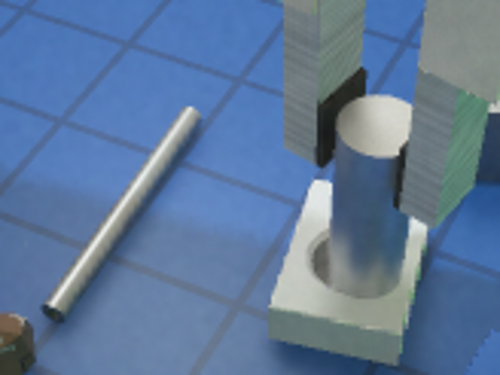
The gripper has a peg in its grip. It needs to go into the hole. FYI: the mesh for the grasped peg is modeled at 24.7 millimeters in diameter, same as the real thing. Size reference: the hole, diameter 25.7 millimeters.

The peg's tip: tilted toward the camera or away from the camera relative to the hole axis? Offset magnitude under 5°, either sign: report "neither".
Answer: neither
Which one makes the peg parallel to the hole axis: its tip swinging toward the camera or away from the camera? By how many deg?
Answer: 0°
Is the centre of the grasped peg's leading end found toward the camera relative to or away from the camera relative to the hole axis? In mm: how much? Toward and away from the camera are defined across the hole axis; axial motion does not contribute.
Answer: Toward, 5 mm
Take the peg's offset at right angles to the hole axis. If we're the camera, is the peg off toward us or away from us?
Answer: toward us
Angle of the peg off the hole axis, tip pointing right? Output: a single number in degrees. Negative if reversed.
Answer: -1
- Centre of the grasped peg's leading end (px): (364, 269)
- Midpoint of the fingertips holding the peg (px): (377, 168)
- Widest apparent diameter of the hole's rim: 78 px
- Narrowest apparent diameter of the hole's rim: 59 px
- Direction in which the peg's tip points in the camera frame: [-0.03, 0.57, 0.82]
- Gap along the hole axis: 0 mm
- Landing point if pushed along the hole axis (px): (364, 270)
